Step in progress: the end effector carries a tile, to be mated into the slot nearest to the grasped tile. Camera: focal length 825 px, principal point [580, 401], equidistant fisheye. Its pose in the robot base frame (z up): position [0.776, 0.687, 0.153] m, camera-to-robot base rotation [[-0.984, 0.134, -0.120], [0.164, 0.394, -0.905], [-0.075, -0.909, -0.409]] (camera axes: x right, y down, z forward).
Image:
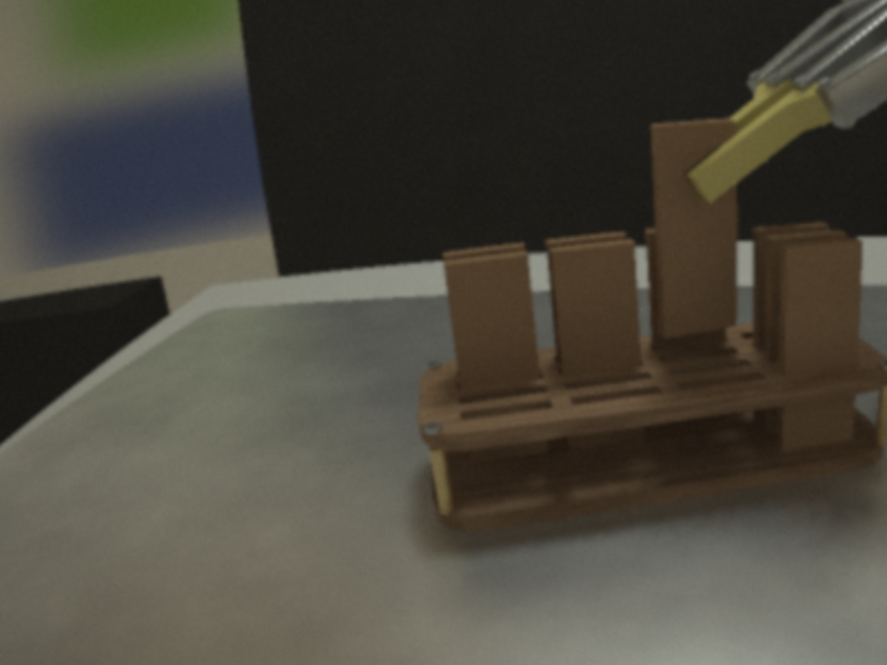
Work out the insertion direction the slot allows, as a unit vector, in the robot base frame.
[0.00, 0.00, -1.00]

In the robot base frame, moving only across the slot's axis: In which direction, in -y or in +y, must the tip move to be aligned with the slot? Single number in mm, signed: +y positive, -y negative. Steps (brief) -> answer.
Move right ≈ 0.0 mm, along [-0.96, 0.29, 0.00]
Move away from the camera ≈ 1.9 mm, along [-0.29, -0.96, 0.00]
y: 0.0 × 0.29 + 1.9 × -0.96 = -1.8 mm
Final answer: -1.8

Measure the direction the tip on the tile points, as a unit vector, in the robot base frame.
[0.00, -0.04, -1.00]

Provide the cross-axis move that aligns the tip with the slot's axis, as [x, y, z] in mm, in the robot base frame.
[-0.5, -1.8, 0.0]

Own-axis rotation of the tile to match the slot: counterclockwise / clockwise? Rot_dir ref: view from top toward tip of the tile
Clockwise

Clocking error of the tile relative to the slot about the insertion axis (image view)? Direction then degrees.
CCW 7 deg

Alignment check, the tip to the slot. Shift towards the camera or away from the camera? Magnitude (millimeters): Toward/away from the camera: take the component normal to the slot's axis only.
Unclear from this view: probably between 4.0 mm towards and 7.0 mm away. A closer look or another angle would help.

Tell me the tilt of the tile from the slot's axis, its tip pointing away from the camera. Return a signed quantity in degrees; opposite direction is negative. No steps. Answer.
2

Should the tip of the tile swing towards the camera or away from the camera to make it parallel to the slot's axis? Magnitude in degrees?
2° towards
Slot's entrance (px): [698, 354]
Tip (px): [698, 330]
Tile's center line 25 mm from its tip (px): [697, 266]
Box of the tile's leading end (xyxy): [659, 321, 736, 338]
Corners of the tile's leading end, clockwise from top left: [659, 334], [730, 321], [736, 326], [664, 338]
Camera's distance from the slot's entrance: 31.8 cm
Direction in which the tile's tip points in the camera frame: [0.07, 0.89, 0.45]
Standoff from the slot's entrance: 10.6 mm
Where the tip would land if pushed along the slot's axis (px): [698, 356]
